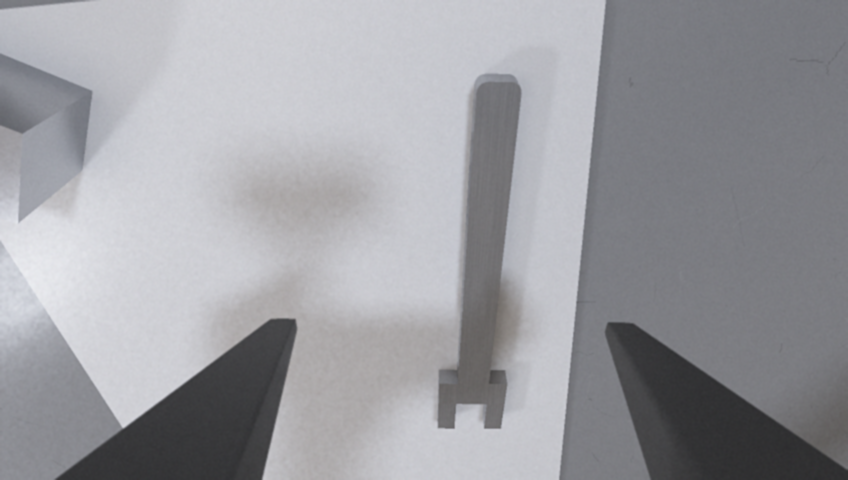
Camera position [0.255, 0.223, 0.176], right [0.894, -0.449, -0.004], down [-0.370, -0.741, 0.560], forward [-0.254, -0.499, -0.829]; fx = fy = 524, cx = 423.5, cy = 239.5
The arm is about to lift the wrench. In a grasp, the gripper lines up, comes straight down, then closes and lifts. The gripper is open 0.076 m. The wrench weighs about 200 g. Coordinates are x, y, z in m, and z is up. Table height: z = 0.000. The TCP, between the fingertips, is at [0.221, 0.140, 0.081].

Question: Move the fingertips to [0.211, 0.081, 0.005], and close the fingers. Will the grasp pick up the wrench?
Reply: Yes

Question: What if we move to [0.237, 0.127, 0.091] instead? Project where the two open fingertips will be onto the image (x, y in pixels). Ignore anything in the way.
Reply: [378, 367] and [701, 371]

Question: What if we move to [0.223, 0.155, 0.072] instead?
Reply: [277, 253] and [586, 257]

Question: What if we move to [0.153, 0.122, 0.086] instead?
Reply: [134, 456] and [398, 459]

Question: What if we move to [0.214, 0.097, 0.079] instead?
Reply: [363, 424] and [622, 427]

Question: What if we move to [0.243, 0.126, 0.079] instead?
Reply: [403, 325] and [707, 329]

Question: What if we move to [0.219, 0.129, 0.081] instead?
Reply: [316, 353] and [612, 356]

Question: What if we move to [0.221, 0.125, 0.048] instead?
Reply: [347, 281] and [590, 284]

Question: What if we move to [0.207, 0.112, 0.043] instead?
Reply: [334, 314] and [557, 316]
